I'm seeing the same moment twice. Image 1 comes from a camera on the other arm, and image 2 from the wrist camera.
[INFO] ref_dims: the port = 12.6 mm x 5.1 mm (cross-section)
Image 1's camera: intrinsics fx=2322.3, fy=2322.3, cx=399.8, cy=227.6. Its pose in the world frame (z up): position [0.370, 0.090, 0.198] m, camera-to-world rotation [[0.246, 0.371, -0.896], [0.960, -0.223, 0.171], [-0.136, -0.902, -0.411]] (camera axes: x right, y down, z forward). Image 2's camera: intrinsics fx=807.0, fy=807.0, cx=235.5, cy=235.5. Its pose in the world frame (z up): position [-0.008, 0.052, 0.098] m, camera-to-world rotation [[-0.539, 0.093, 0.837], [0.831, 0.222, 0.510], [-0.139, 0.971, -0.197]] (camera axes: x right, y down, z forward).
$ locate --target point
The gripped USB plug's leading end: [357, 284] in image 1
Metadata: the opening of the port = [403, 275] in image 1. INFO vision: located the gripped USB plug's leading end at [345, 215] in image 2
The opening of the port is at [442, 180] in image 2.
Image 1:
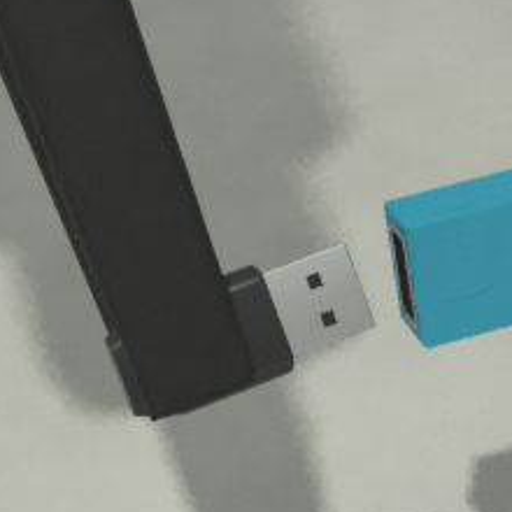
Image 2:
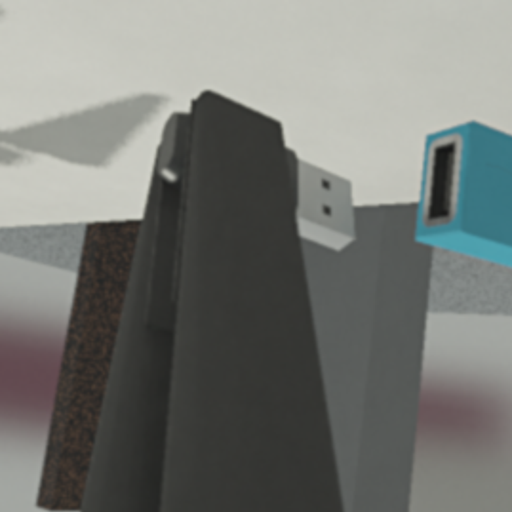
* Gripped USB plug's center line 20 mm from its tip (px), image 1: [218, 339]
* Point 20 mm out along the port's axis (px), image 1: [266, 312]
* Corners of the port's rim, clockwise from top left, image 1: [391, 228], [403, 241], [415, 322], [404, 308]
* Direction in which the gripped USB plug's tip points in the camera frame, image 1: [0.91, -0.35, 0.21]
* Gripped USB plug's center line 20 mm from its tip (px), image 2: [244, 173]
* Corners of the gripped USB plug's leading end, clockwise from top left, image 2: [336, 194], [352, 180], [356, 238], [339, 251]
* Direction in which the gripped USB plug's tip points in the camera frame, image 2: [0.86, 0.32, 0.41]
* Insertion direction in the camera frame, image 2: [0.86, 0.22, 0.46]
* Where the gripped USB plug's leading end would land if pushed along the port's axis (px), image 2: [389, 227]
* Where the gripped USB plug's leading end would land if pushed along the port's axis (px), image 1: [424, 266]

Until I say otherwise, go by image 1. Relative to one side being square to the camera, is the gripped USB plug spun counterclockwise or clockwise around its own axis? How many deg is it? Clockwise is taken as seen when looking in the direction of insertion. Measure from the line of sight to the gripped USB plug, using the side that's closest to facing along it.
Clockwise, 4°

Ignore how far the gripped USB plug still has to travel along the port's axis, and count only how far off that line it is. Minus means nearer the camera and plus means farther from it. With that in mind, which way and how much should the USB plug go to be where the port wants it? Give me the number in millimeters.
+13.7 mm

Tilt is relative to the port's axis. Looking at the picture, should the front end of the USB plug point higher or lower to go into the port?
lower

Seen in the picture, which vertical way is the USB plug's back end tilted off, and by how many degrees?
Down, 6°

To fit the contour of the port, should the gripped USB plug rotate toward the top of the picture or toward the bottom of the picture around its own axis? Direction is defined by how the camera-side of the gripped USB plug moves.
Down

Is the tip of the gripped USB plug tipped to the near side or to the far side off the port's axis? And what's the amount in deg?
Near side, 1°

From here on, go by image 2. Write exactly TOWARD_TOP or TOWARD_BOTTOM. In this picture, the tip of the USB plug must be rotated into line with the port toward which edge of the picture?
TOWARD_TOP
